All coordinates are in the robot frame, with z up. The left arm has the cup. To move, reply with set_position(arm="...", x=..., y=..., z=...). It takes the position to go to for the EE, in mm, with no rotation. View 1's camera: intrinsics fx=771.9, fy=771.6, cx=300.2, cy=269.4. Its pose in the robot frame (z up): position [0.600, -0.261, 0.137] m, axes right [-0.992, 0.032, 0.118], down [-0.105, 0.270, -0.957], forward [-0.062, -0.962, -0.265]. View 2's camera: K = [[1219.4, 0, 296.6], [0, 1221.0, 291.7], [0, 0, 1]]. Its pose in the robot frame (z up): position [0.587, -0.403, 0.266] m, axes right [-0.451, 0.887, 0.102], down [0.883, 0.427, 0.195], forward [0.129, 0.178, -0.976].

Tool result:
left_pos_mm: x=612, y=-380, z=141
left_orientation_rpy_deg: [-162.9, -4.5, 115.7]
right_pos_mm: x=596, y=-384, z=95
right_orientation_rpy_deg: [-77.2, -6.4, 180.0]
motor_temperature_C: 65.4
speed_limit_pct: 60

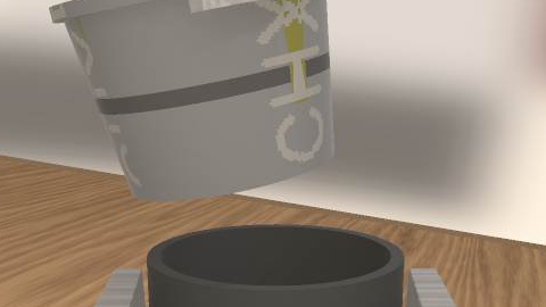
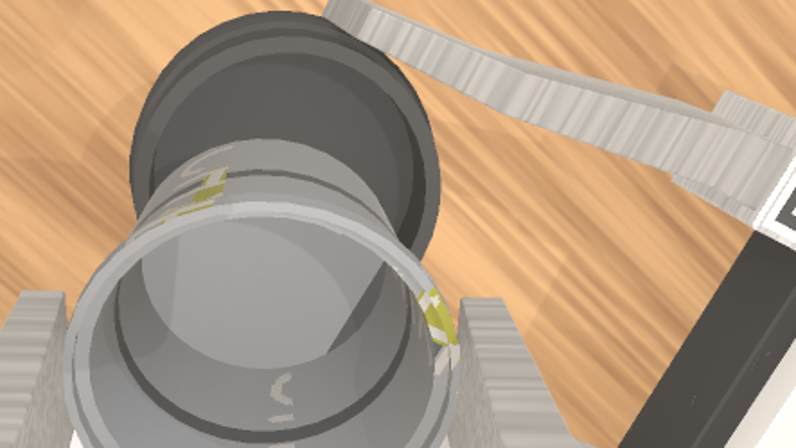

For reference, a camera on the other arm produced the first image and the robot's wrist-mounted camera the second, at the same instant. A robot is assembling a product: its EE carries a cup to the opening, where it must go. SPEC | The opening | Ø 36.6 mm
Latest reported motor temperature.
65.4 C
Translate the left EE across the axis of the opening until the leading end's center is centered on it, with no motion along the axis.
set_position(arm="left", x=605, y=-379, z=142)
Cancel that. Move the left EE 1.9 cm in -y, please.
set_position(arm="left", x=612, y=-399, z=141)
